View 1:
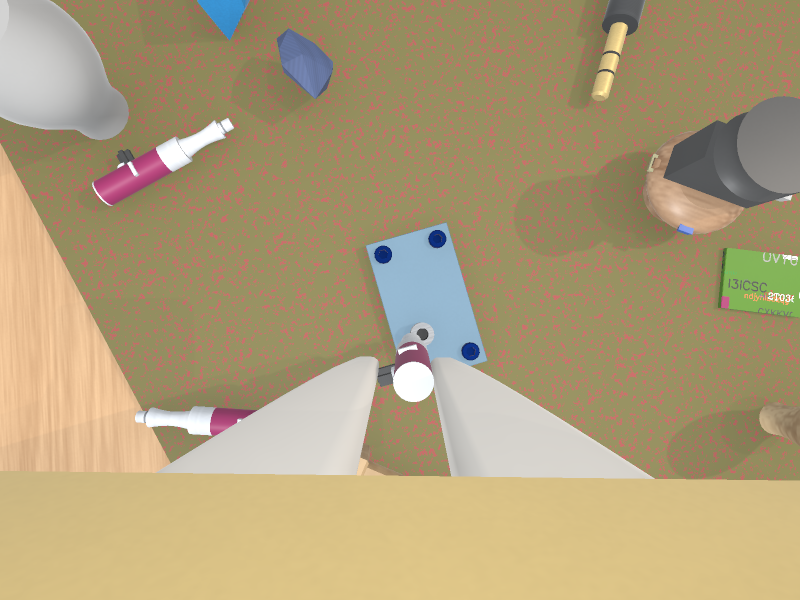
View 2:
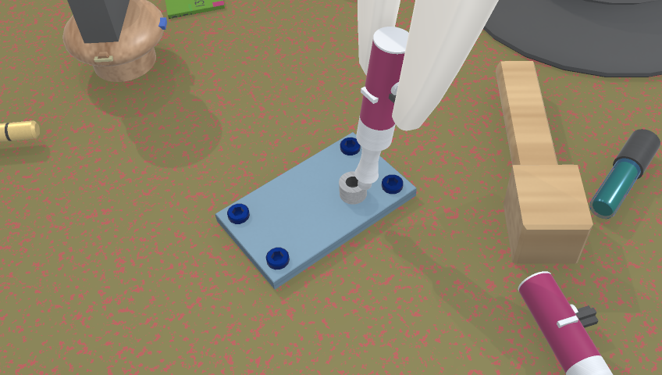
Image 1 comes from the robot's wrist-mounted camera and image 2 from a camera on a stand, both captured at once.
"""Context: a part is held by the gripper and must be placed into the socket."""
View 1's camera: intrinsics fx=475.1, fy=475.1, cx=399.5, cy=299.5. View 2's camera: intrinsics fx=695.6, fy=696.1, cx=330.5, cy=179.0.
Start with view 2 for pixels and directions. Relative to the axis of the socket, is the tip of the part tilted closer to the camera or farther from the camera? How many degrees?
Closer, 1 deg
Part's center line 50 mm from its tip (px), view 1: (413, 376)
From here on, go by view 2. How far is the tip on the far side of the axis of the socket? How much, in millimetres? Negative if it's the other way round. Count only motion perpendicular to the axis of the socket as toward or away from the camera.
-3.2
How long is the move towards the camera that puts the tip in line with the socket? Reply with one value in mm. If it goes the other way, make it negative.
-3.2
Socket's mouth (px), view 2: (352, 181)
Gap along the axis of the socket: 2.4 mm
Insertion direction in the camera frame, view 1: [-0.02, 0.03, 1.00]
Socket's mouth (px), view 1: (422, 334)
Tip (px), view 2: (364, 184)
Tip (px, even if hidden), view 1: (411, 340)
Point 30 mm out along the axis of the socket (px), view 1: (429, 338)
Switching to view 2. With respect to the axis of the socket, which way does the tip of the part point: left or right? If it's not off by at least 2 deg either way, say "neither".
Left
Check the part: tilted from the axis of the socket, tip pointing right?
No
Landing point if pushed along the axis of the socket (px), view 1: (410, 340)
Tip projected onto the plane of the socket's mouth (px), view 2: (364, 189)
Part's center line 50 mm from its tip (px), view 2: (390, 56)
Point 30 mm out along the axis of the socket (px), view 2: (350, 112)
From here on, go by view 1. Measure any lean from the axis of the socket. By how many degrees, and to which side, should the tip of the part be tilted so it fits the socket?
2° to the left
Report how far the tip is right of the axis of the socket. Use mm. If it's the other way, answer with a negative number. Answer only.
-4.3
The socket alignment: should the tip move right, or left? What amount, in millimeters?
Right, 4.3 mm
